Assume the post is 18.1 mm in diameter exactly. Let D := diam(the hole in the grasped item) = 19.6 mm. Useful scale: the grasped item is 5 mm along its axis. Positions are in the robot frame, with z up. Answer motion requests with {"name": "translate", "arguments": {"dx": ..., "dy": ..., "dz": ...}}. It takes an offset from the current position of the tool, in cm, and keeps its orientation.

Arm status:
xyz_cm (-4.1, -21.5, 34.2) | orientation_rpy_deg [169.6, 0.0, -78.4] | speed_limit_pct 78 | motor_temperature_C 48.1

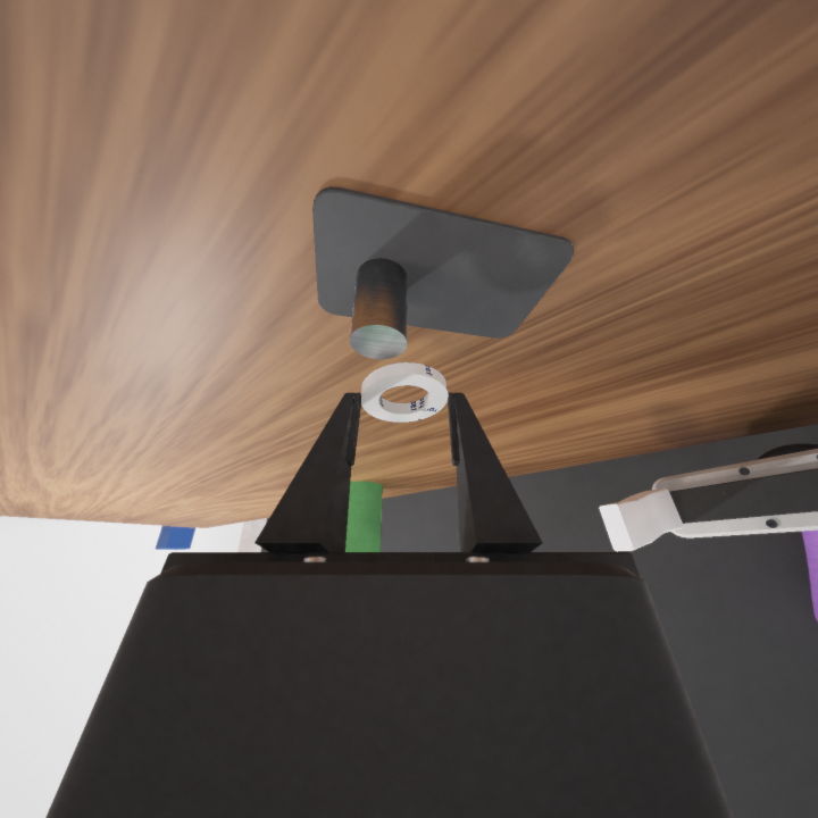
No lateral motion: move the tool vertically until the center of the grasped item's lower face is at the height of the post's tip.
{"name": "translate", "arguments": {"dx": 0.0, "dy": 0.0, "dz": -0.3}}
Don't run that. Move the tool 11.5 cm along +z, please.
{"name": "translate", "arguments": {"dx": 0.0, "dy": 0.0, "dz": 11.5}}
